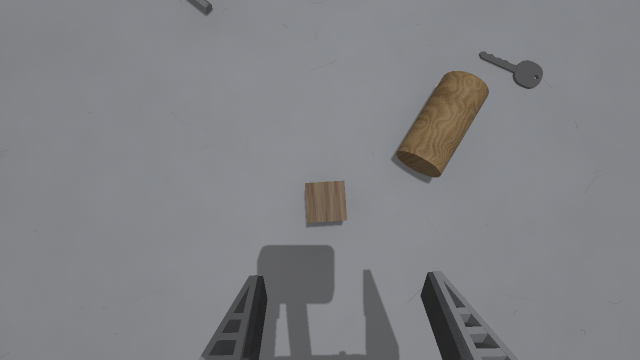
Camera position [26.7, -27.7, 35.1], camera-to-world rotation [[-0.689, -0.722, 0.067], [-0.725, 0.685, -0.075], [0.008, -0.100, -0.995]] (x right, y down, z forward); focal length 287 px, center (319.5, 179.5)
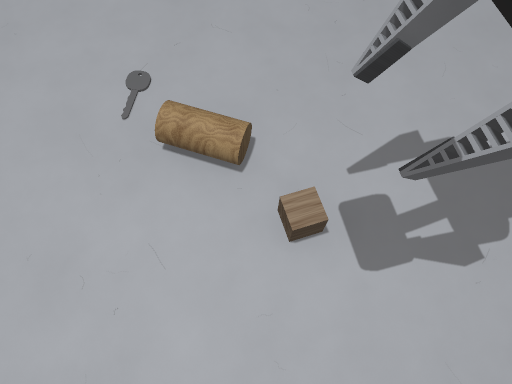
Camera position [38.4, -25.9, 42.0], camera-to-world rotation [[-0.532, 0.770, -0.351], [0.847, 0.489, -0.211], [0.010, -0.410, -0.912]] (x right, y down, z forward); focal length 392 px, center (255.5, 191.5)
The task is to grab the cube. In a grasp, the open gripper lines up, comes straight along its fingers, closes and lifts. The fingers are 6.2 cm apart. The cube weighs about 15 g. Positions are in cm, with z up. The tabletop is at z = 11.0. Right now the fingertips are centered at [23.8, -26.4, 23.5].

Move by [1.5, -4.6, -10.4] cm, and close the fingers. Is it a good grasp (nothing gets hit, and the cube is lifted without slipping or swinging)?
No.
